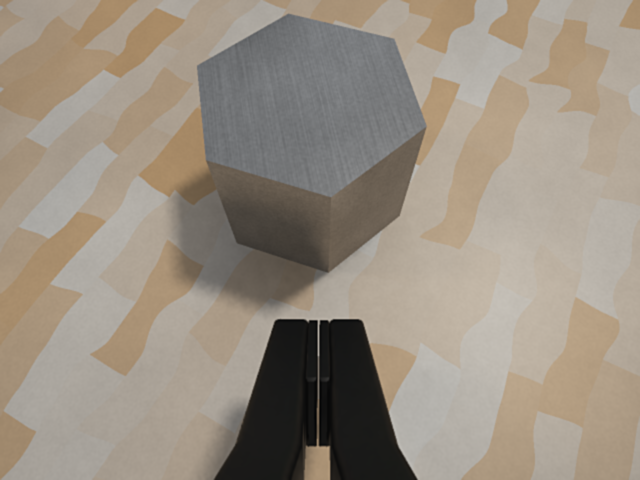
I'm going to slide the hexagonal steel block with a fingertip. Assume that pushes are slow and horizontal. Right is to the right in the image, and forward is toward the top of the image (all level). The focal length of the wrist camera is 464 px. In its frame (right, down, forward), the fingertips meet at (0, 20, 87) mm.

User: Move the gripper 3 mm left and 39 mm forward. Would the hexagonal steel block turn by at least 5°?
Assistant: No
